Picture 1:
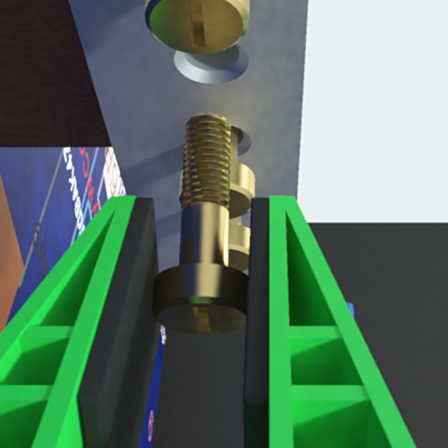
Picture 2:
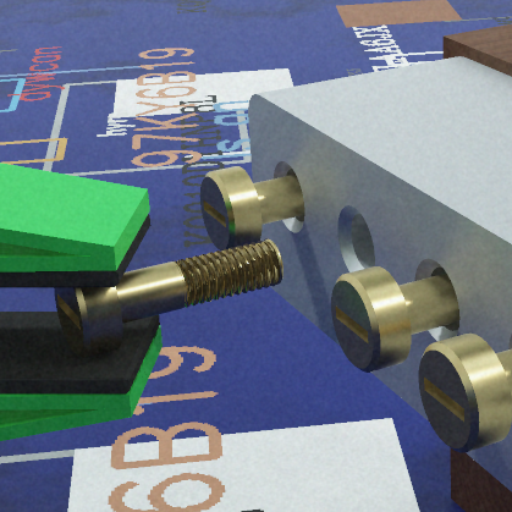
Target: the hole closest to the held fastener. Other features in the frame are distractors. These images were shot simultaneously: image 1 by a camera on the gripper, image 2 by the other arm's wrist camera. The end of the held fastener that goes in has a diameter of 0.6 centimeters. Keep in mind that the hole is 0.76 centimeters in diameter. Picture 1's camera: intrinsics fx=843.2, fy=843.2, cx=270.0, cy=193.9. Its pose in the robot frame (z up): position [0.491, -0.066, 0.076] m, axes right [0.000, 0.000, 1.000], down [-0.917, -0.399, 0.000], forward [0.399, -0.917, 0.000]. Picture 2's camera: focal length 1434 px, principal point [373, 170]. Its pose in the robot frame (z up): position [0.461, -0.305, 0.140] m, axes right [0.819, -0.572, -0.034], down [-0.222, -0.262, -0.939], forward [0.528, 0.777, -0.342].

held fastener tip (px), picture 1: [207, 124]
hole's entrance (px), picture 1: [211, 61]
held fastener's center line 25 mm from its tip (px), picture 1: [202, 307]
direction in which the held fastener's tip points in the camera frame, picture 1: [-0.01, -0.88, 0.48]
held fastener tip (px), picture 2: [273, 261]
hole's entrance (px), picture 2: [355, 244]
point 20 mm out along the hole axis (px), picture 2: [210, 279]
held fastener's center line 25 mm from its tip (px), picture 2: [80, 308]
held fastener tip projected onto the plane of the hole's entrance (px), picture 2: [352, 242]
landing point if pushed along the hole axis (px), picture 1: [210, 57]
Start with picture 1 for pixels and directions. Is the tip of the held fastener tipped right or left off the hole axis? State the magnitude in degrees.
left, 1°
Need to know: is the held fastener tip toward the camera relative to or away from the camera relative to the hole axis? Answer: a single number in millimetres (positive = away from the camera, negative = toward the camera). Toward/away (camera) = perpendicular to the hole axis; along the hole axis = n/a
-0.8
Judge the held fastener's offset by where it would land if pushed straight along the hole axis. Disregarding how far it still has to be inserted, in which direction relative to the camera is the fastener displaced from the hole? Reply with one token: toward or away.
toward
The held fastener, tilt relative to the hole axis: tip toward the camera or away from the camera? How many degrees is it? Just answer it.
toward, 1°
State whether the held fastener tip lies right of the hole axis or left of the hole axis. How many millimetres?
left, 0.1 mm
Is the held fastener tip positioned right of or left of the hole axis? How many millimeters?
left, 0.1 mm
